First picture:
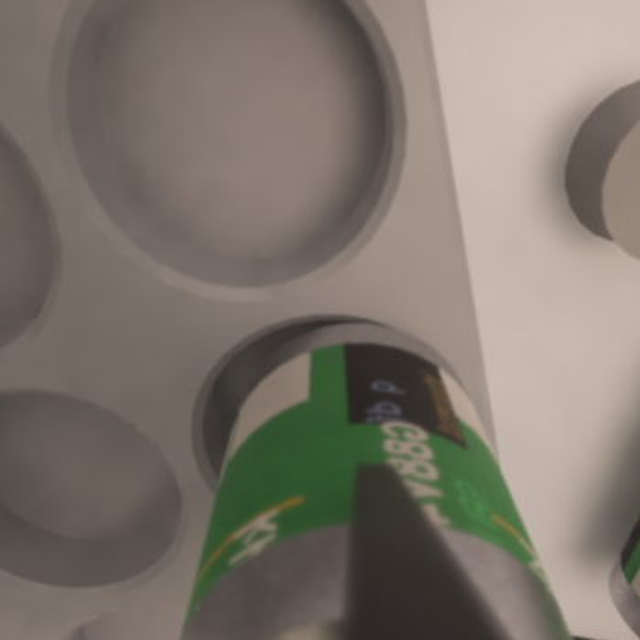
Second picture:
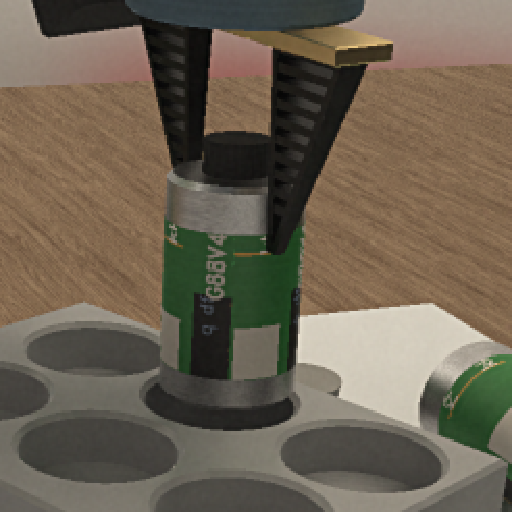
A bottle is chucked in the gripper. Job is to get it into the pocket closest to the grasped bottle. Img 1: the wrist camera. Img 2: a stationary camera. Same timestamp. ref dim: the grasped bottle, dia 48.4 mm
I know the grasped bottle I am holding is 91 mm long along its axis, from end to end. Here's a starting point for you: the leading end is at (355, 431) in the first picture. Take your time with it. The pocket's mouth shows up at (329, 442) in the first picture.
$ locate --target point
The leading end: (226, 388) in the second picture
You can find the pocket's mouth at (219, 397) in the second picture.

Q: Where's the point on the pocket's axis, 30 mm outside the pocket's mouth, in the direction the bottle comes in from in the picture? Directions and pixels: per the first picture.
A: (330, 535)
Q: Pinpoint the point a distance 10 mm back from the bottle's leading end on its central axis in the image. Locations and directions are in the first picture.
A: (357, 455)
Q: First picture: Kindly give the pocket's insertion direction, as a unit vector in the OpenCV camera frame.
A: [-0.05, -0.52, 0.86]
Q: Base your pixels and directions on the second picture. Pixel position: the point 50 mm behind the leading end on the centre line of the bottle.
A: (233, 254)
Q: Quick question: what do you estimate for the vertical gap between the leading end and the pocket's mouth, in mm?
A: 1.2 mm
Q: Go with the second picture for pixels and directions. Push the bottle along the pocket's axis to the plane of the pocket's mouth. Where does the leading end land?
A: (226, 391)
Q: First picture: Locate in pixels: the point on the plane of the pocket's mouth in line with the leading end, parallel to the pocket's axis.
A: (354, 428)
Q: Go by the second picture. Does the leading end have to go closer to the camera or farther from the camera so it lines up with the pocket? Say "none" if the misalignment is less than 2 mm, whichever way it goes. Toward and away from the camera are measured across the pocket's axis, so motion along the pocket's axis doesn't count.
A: Closer
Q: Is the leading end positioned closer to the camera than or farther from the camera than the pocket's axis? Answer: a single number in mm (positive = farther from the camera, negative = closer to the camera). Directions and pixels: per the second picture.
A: 6.0
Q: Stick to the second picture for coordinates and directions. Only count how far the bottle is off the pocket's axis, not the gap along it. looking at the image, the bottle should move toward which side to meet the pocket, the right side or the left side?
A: the left side
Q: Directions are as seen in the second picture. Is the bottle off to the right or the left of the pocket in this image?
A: The right
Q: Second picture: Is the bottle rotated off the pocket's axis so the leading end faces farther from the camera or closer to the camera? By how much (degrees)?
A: Closer, 2°
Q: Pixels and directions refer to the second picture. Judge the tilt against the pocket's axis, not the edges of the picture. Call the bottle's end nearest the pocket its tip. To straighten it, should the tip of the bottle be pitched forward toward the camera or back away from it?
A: The tip should be pitched back away from the camera.
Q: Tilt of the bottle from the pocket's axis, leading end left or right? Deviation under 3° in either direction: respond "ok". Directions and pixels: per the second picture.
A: ok
